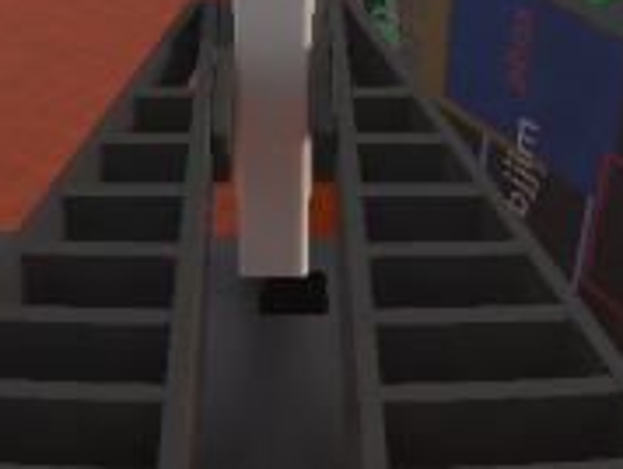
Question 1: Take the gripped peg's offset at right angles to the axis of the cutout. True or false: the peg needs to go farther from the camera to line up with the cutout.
False

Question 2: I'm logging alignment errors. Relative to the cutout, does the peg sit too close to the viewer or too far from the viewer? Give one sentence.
It sits too far from the viewer.

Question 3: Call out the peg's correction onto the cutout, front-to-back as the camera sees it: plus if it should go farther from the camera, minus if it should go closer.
-4 mm

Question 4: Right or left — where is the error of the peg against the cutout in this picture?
Left
